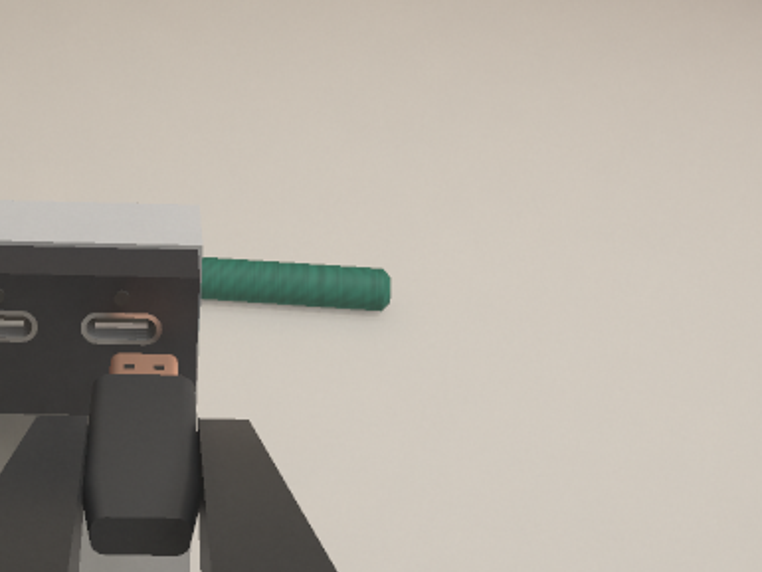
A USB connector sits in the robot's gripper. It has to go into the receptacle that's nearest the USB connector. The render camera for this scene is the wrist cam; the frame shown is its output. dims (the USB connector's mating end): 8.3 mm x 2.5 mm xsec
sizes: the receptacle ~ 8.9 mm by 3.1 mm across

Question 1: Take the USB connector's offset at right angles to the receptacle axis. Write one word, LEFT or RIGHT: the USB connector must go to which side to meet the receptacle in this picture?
LEFT

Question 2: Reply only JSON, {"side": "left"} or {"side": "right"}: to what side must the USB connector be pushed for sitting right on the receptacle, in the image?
{"side": "left"}

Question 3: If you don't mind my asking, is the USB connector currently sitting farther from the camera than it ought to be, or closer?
farther

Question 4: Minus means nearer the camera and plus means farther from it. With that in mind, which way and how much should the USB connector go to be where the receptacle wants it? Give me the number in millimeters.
-2 mm
